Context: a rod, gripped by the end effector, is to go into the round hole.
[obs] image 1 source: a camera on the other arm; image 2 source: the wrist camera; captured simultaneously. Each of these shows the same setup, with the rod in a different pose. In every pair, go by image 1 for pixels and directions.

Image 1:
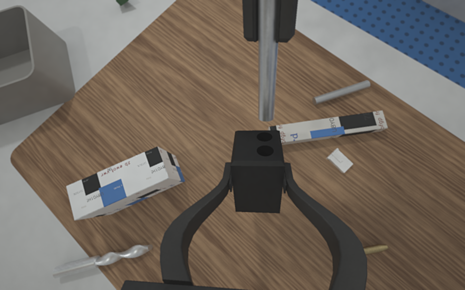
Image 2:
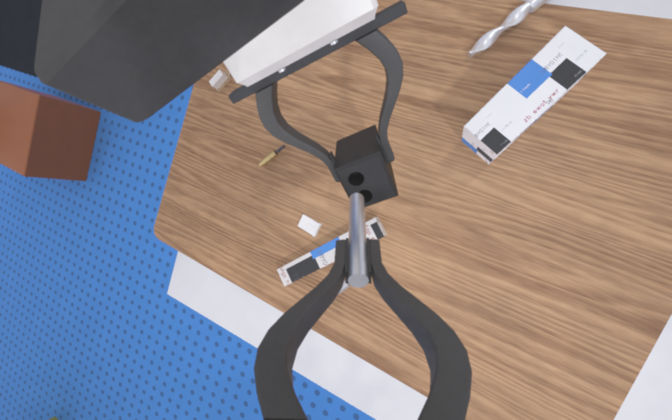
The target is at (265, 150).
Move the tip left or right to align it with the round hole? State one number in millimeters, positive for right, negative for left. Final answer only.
0
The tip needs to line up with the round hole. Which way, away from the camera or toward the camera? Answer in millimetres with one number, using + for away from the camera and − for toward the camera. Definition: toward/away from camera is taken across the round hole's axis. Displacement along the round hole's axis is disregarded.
0
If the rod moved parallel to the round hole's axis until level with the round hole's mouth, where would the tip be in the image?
(265, 150)
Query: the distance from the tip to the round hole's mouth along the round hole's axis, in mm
26 mm

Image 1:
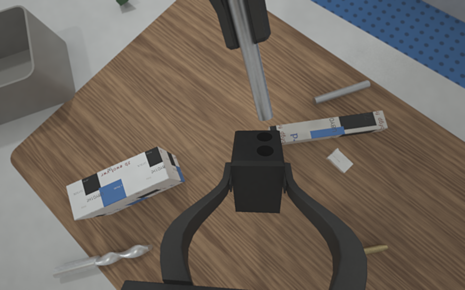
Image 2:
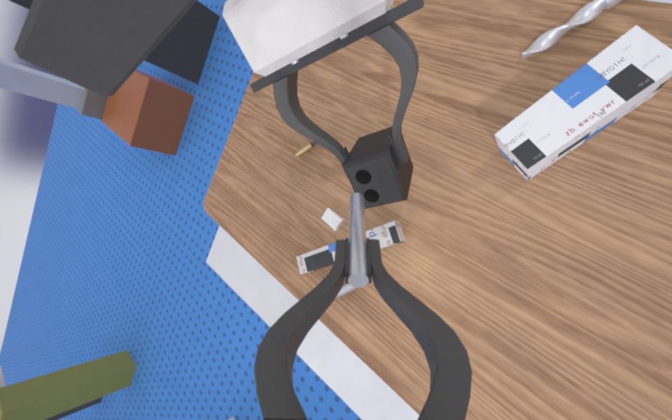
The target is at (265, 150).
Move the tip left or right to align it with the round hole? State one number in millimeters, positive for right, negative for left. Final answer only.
0
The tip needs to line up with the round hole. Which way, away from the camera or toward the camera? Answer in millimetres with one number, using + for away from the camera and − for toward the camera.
-3
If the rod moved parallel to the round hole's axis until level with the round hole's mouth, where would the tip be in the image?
(264, 147)
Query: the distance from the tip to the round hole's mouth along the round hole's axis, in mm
25 mm

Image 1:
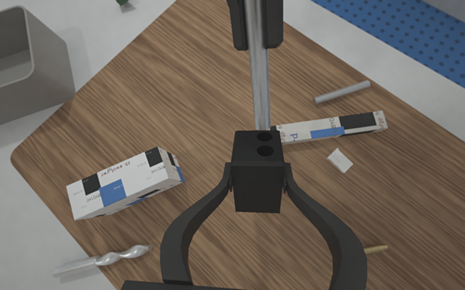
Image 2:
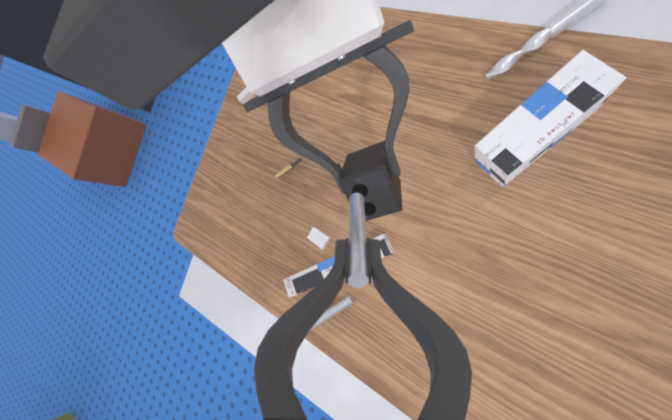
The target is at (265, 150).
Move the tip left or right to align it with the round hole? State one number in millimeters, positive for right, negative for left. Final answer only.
2
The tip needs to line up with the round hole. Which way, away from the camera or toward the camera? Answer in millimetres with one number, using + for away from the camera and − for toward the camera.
6
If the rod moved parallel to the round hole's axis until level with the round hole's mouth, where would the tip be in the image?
(262, 156)
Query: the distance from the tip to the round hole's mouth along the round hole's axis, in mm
24 mm

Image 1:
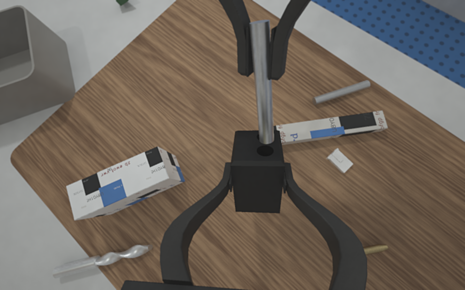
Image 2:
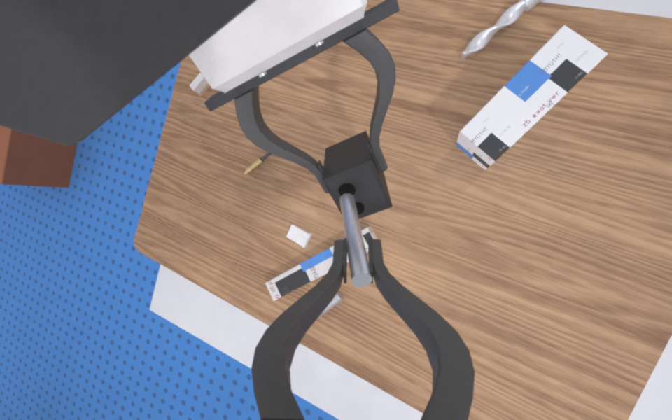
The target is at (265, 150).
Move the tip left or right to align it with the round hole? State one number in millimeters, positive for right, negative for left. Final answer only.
-1
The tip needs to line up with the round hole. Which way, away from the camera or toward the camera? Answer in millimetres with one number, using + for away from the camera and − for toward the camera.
-2
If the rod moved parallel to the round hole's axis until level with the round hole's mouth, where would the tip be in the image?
(266, 149)
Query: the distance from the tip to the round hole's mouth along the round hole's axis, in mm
8 mm

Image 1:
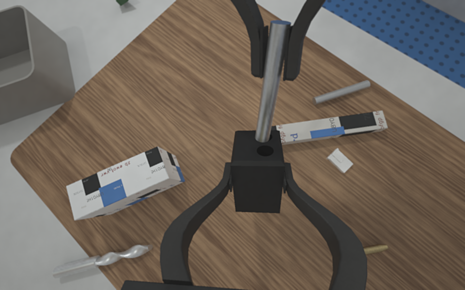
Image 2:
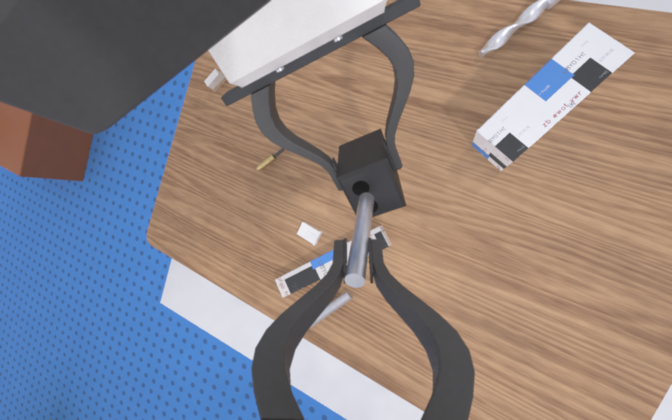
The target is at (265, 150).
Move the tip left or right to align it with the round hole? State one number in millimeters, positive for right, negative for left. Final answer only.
2
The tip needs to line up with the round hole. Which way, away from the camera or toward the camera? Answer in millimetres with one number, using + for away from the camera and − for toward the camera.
-4
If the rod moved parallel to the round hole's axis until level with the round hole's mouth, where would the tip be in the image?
(261, 146)
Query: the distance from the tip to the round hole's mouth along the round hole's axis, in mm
8 mm
